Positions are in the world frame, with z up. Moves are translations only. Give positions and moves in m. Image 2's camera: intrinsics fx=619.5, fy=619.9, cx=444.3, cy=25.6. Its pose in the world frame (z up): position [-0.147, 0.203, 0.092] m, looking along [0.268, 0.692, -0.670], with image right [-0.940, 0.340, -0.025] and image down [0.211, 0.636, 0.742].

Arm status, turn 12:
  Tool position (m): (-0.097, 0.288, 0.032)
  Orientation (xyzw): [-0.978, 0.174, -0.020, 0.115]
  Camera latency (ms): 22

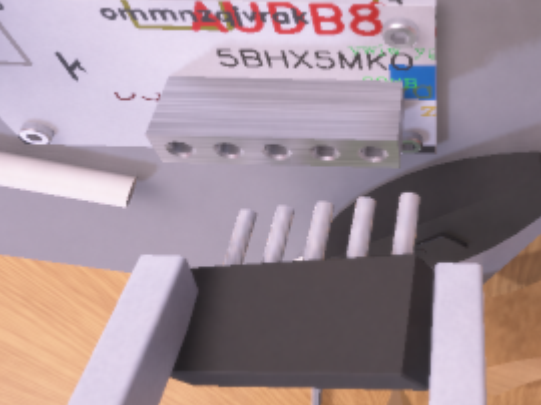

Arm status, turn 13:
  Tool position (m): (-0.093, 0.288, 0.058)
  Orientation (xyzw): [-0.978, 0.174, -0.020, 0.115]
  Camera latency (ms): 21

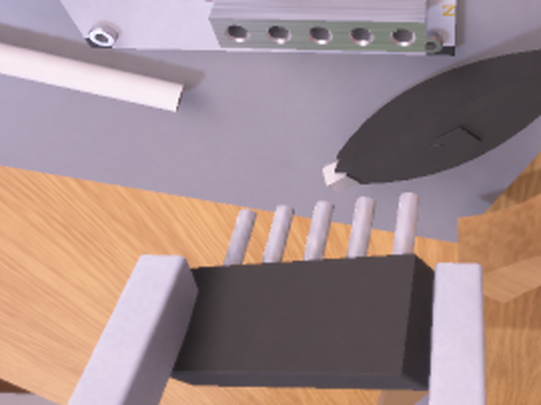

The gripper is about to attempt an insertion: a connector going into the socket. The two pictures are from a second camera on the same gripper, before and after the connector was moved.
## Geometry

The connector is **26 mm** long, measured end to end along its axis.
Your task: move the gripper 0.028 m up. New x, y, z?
(-0.093, 0.288, 0.086)
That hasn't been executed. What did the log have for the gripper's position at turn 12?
(-0.097, 0.288, 0.032)
